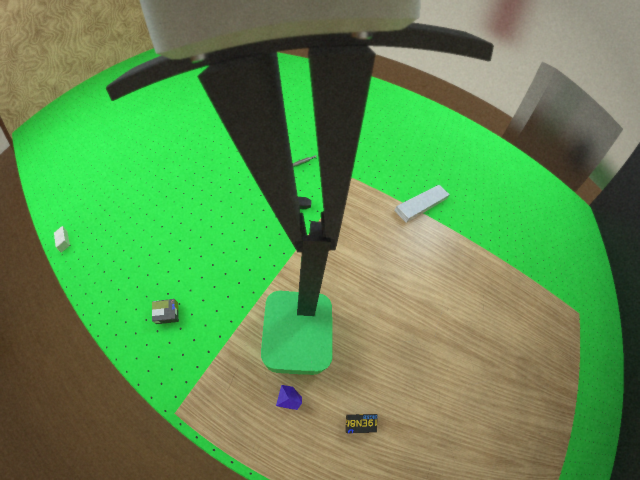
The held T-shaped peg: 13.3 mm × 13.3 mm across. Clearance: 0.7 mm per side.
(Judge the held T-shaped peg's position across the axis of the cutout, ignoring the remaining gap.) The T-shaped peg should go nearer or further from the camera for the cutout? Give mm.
Further, 2.4 mm.

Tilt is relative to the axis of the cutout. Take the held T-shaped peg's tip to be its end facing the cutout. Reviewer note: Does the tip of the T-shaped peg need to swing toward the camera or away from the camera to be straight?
The tip needs to swing 5° away from the camera.

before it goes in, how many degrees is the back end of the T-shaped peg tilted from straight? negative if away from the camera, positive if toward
-5°

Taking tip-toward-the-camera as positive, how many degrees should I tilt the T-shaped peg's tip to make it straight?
-5 degrees

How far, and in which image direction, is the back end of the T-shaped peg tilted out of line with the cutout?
2° to the left

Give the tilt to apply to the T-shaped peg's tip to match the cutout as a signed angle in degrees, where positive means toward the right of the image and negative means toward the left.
-2°
